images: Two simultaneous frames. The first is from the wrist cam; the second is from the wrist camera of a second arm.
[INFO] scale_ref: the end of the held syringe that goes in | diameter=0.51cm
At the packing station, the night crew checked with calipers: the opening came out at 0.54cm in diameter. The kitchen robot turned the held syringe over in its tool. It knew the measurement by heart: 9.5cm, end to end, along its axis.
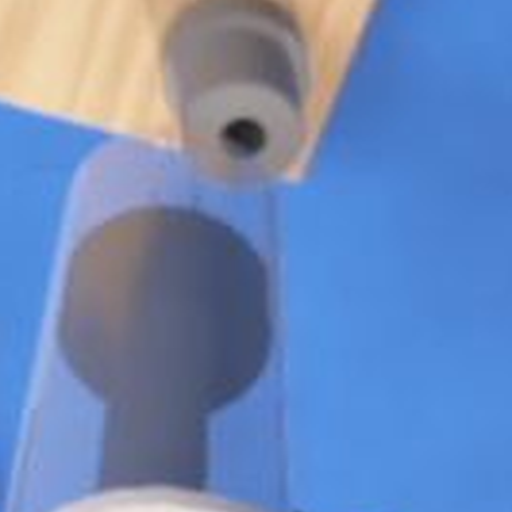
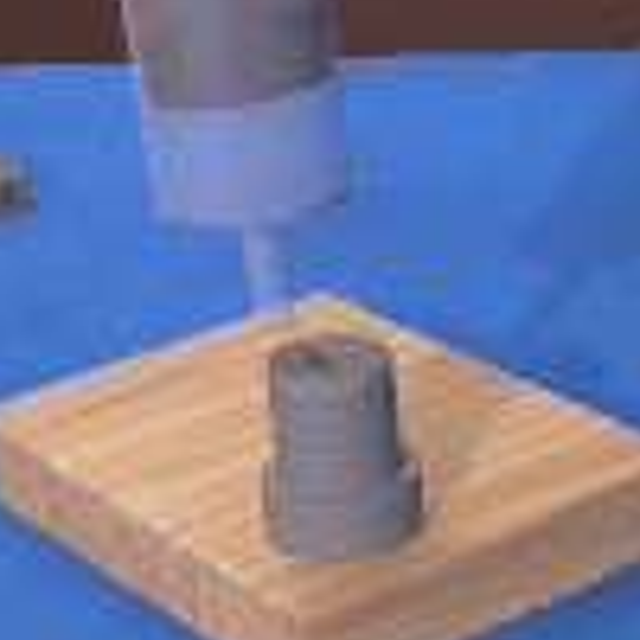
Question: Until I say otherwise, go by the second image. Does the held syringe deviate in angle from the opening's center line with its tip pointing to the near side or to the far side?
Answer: Near side

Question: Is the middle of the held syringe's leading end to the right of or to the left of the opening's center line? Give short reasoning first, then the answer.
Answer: Tip at (279, 330), opening at (328, 357)
Gap along the axis ≈ 1.6 mm
Pushed straight in, it lands at (280, 343)
Its miss has a component of 46.7 px left
Scale that way ≈ 8.9 px/mm
Offset = 46.7 / 8.9 = 5.2 mm
Final answer: Left

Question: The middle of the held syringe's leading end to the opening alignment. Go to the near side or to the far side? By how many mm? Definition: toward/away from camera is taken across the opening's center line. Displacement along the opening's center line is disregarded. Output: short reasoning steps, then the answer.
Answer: The second image: tip at (279, 330), opening at (328, 357)
The first image: tip at (179, 139), opening at (243, 137)
Let g be the gap along the axis, d the offset away from the second image's camera, and s the offset to the right in the second image
s ≈ -5.2 mm
In the second image it looks 3.6 mm out along the axis: 0.92 g + 0.39 d = 3.6
In the first image it looks -0.7 mm out along the axis: 0.51 g - 0.73 d - 0.45 s = -0.7
Solving: g = 1.7 mm, d = 5.3 mm
Final answer: Near side, 5.3 mm

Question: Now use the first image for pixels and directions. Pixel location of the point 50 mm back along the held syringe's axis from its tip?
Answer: (154, 445)

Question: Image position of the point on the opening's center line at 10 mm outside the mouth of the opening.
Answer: (250, 184)

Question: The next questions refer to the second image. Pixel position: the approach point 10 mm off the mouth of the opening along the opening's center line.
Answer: (320, 274)

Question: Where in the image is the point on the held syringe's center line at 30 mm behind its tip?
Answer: (237, 75)

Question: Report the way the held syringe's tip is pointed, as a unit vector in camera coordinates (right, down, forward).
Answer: [0.13, 0.93, 0.34]

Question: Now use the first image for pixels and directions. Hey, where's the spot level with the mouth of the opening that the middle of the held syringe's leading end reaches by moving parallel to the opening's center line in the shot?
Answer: (178, 132)
